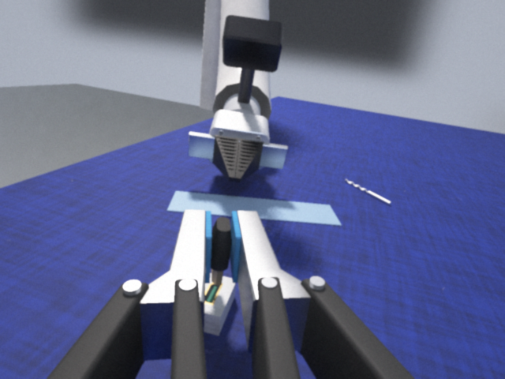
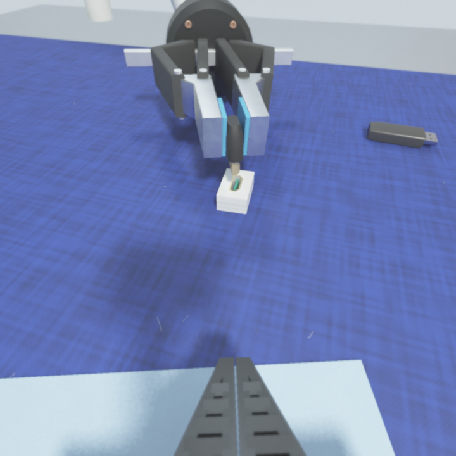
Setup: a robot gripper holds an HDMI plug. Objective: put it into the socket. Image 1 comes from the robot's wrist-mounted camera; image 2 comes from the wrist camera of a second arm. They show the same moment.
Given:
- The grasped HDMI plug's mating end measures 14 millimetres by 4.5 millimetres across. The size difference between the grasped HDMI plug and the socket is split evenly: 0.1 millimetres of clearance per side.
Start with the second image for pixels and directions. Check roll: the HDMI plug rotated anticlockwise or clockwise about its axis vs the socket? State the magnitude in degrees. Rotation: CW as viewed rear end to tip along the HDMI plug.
20° anticlockwise
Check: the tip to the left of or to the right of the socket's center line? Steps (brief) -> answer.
Tip at (234, 168), socket at (236, 183)
Gap along the axis ≈ 10.6 mm
Pushed straight in, it lands at (234, 183)
Its miss has a component of 2.1 px to the left
Scale that way ≈ 1.67 px/mm
Offset = 2.1 / 1.67 = 1.3 mm
Final answer: left
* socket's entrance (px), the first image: (212, 292)
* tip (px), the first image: (216, 275)
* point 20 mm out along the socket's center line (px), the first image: (215, 258)
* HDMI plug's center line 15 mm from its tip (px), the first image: (219, 249)
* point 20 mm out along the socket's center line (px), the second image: (236, 153)
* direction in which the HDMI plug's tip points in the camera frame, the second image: [0.04, 0.70, 0.71]
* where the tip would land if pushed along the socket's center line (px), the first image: (214, 292)
